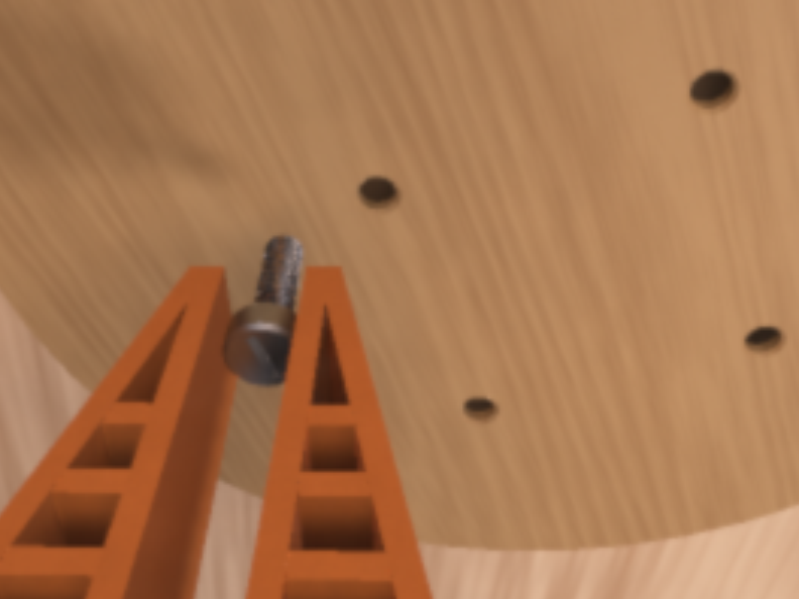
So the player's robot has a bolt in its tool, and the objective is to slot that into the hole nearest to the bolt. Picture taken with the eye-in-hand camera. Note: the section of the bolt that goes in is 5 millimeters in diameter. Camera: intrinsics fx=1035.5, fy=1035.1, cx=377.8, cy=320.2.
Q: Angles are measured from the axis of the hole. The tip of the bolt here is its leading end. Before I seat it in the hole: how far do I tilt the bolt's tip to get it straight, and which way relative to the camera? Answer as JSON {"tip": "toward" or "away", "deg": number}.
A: {"tip": "toward", "deg": 3}
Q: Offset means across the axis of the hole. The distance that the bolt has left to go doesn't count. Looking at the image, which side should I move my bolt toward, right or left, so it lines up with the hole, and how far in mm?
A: Right, 11.5 mm
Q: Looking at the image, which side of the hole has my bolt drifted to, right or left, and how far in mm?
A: Left, 11.5 mm
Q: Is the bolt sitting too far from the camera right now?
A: Yes
